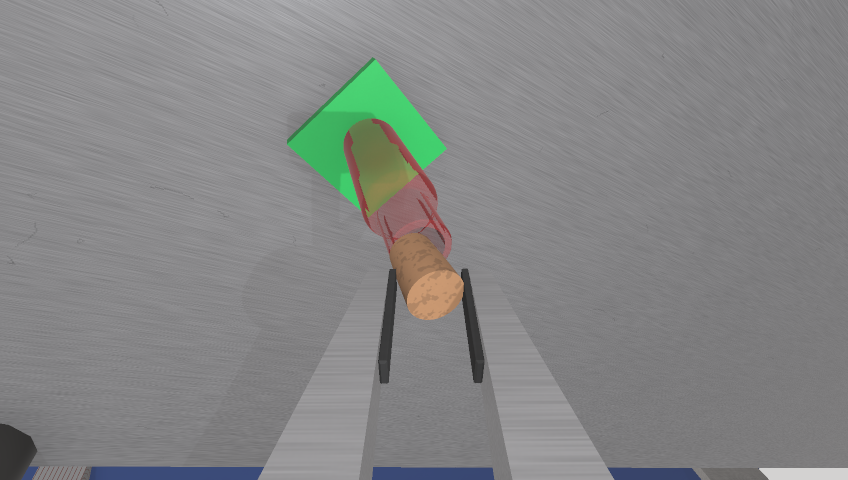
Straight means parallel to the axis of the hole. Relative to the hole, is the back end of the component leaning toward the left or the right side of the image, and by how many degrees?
Toward the right side, 4 degrees
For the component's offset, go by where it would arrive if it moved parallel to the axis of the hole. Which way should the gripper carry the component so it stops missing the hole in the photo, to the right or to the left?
It should carry it to the right.
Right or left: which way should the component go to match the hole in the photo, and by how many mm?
Right, 3.6 mm
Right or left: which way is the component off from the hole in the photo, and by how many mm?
Left, 3.6 mm
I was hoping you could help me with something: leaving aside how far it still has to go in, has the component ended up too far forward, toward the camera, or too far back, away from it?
forward
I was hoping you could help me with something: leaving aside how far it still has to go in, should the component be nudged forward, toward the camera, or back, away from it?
back
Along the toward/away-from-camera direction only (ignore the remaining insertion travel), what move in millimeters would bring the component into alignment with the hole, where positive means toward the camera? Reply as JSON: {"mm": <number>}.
{"mm": -1.8}
